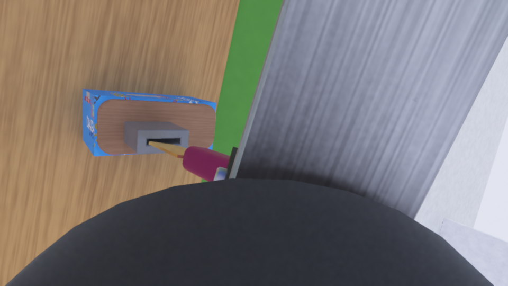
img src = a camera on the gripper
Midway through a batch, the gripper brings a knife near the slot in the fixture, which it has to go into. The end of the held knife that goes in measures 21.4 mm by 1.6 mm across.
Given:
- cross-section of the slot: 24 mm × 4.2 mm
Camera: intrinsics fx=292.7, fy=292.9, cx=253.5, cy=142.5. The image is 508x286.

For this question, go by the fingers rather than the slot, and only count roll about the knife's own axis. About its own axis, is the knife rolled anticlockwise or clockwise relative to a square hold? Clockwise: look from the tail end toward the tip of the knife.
clockwise
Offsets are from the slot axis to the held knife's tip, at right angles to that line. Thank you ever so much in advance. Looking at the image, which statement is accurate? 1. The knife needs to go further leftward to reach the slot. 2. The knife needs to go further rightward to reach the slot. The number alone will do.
2
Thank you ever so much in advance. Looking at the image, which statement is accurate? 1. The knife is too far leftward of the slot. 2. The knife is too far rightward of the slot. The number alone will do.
1
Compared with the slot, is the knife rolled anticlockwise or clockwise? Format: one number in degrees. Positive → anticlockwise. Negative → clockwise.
-10
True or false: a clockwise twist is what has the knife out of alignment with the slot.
True
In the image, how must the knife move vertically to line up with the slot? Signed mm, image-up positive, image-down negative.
-1.4 mm
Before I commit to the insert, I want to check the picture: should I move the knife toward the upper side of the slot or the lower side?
Move it toward the lower side in the picture.
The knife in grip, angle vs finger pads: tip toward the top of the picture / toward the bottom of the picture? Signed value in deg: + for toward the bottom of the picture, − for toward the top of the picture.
14
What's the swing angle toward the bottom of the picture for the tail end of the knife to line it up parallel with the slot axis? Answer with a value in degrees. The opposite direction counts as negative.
4
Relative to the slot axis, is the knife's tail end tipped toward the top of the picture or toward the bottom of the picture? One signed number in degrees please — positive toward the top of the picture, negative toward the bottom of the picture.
4
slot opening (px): (164, 141)
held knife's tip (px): (160, 143)
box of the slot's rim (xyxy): [146, 138, 180, 145]
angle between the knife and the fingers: 37°
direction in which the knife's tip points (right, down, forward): [-0.60, -0.15, 0.78]
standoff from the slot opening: 7.4 mm
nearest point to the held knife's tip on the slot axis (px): (168, 144)
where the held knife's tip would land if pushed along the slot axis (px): (157, 141)
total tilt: 4°
